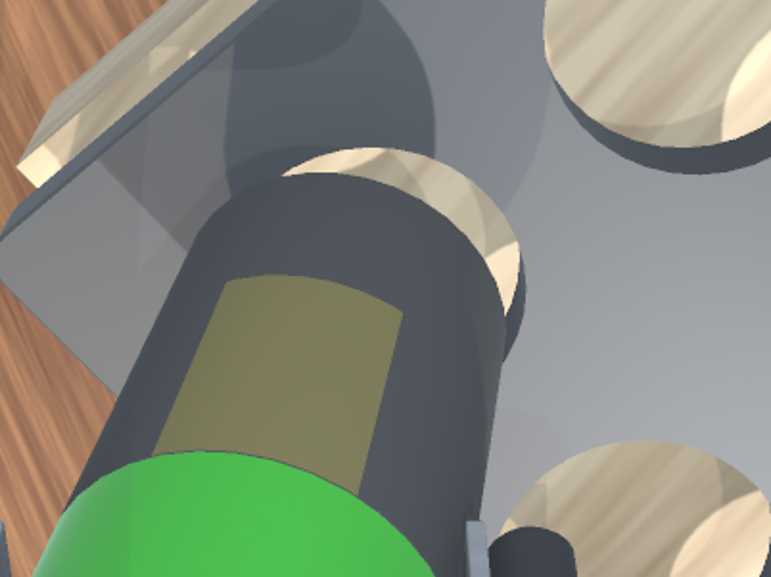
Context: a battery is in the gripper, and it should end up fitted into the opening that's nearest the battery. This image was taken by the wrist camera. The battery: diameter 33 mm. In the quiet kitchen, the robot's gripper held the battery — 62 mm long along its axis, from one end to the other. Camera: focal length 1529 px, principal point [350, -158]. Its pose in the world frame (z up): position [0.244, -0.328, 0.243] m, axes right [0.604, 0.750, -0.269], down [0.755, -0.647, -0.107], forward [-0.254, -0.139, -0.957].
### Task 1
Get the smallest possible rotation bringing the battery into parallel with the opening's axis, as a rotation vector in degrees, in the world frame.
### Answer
[-13, 0, 5]
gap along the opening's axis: 14.4 mm
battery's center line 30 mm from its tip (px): [270, 542]
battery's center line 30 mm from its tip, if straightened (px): [335, 498]
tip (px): [341, 312]
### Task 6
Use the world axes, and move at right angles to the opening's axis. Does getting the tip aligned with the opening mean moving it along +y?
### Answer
no
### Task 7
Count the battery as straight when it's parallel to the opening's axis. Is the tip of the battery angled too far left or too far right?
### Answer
Too far right
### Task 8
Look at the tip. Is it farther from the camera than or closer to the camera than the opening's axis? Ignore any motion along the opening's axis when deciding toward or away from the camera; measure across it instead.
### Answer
closer
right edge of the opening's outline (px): [525, 293]
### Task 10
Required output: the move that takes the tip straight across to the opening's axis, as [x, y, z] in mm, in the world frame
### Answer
[5.6, -1.1, -2.4]
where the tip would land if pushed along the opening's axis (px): [343, 246]
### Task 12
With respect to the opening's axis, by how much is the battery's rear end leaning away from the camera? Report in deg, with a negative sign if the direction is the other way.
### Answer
9
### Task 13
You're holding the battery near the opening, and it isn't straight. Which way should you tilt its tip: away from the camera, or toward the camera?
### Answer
away
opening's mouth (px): [372, 291]
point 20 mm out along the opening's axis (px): [373, 391]
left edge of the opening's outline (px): [220, 289]
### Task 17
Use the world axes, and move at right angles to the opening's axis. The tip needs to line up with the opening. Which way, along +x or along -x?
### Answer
+x
